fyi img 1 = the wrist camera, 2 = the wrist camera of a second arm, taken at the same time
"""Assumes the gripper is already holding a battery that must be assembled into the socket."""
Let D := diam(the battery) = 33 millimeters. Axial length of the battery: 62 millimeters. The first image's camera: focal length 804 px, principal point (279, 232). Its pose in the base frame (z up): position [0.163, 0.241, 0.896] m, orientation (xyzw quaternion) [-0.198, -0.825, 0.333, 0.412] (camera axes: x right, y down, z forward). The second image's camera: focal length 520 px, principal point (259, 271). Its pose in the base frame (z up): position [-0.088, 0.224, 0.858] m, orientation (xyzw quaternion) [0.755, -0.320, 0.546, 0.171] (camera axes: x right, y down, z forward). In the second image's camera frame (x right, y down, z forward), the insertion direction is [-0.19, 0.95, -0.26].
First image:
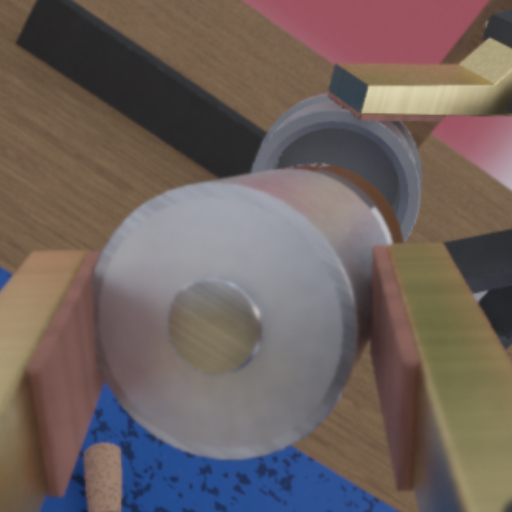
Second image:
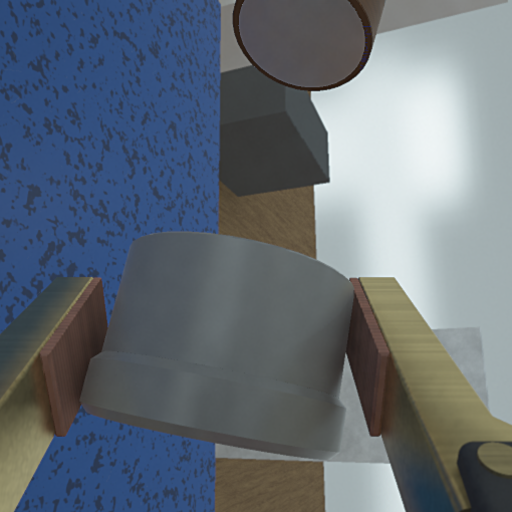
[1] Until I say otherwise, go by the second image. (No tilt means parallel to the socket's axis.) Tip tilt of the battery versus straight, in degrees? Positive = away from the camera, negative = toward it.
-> -8°
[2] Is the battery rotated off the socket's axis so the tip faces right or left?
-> Left
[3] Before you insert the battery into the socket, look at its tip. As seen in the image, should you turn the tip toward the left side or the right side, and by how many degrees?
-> The right side, 7 degrees
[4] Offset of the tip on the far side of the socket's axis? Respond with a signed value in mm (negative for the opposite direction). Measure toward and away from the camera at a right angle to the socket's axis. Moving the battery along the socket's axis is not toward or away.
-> 0
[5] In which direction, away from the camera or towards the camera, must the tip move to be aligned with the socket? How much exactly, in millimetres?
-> 0 mm
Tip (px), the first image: (316, 250)
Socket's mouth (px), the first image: (333, 195)
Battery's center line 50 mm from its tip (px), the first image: (242, 305)
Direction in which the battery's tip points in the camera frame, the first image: [0.24, -0.12, 0.96]
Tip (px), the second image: (300, 37)
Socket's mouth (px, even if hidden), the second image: (242, 273)
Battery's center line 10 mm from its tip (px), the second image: (311, 8)
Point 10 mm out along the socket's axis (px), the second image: (251, 227)
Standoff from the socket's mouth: 58 mm
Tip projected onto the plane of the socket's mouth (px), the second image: (252, 276)
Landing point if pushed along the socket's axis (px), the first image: (333, 187)
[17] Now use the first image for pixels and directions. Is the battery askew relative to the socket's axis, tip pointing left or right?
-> Right
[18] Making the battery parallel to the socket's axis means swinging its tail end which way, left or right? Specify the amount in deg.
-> Right, 7 degrees
